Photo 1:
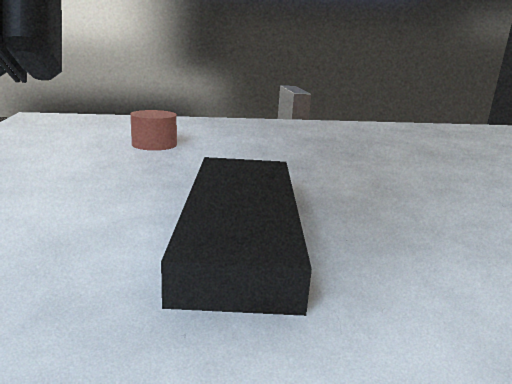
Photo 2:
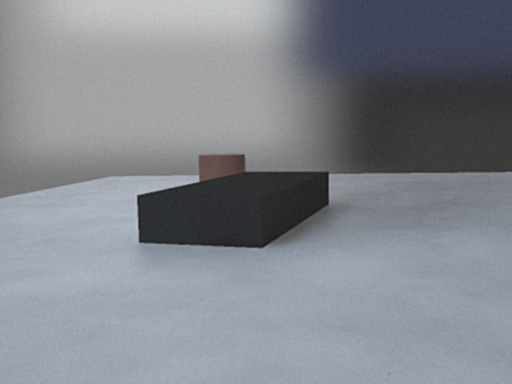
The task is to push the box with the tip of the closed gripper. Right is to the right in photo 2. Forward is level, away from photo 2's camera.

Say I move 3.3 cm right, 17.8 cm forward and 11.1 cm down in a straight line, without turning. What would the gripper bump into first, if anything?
The table
